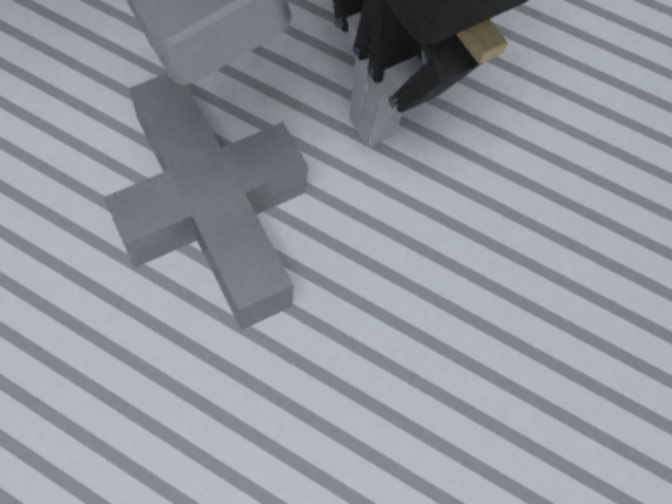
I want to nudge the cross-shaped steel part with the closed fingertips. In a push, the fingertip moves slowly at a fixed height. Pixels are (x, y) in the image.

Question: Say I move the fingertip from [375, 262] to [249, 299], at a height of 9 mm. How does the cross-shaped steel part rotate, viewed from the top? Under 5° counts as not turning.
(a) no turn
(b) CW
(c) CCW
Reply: b
